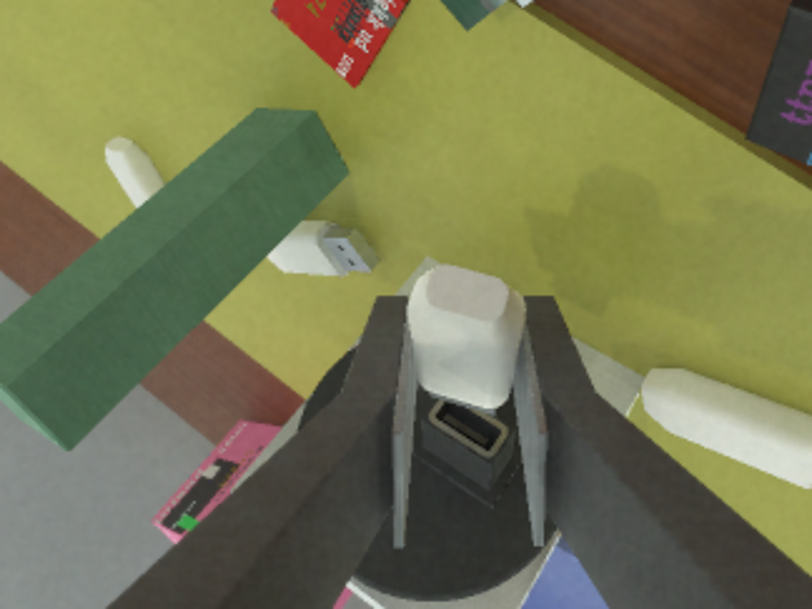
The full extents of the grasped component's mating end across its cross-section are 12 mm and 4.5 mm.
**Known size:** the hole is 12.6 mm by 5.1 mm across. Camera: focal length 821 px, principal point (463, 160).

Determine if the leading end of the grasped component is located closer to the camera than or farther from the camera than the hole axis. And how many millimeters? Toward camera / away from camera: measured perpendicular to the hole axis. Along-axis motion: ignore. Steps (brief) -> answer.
Tip at (465, 393), hole at (468, 423)
Gap along the axis ≈ 15.4 mm
Pushed straight in, it lands at (464, 430)
Its miss has a component of 6.5 px closer to the camera
Scale that way ≈ 5.0 px/mm
Offset = 6.5 / 5.0 = 1.3 mm
=> closer, 1.3 mm
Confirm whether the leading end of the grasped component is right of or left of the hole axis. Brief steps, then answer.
Tip at (465, 393), hole at (468, 423)
Gap along the axis ≈ 15.4 mm
Pushed straight in, it lands at (464, 430)
Its miss has a component of 3.8 px left
Scale that way ≈ 5.2 px/mm
Offset = 3.8 / 5.2 = 0.7 mm
=> left
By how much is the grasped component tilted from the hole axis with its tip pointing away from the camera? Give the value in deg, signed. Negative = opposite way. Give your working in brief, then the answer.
If it were straight, the grasped component would be seen about 26° from end-on
It's seen about 15° from end-on
Its back end leans 26 - 15 = 11° closer to the camera, so its tip points farther from the camera
=> 11
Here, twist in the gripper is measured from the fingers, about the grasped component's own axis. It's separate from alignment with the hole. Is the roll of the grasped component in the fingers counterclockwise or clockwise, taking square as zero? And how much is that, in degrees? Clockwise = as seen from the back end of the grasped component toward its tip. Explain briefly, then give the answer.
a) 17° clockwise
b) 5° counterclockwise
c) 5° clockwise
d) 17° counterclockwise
Across its tip, its midline runs from (432, 384) to (497, 403)
Square in the fingers, that would run from (431, 393) to (498, 393)
So it's rolled about 17° clockwise
=> a
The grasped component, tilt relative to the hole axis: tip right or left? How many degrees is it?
0°
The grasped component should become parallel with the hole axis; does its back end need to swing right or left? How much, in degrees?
0°
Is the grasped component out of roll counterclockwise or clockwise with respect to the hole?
counterclockwise
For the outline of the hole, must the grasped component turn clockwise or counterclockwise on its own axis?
clockwise
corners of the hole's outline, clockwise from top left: (448, 396), (503, 430), (488, 452), (433, 417)
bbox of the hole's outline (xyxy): [433, 396, 503, 452]
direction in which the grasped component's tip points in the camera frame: [0.00, 0.52, 0.86]
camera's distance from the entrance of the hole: 16.6 cm
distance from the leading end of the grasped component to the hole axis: 1.5 mm
